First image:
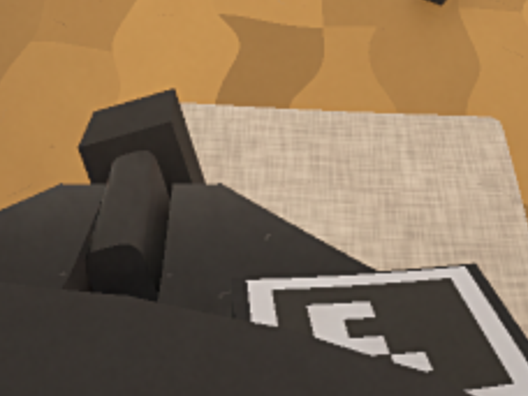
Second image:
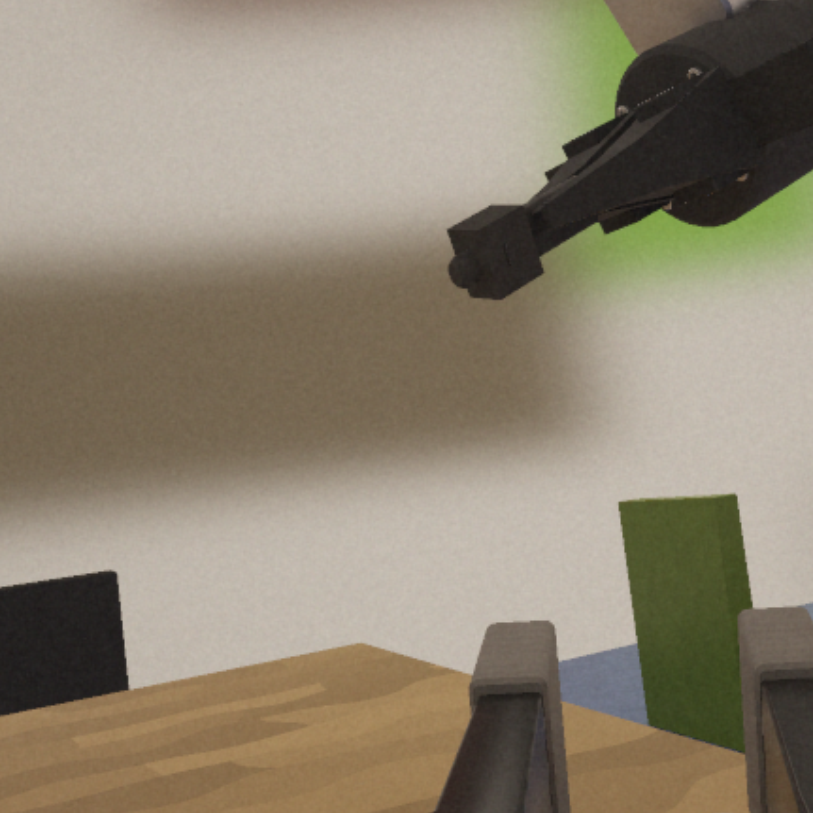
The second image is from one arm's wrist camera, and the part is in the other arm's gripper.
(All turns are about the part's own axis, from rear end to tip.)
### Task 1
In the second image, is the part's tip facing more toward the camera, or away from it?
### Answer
Toward
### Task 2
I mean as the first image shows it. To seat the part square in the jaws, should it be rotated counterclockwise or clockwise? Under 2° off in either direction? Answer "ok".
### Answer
Clockwise
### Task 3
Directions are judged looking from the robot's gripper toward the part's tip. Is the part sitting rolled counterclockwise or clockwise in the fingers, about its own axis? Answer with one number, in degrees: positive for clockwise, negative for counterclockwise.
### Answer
-16
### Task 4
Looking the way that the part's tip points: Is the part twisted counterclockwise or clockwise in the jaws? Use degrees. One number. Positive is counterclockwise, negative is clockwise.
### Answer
16
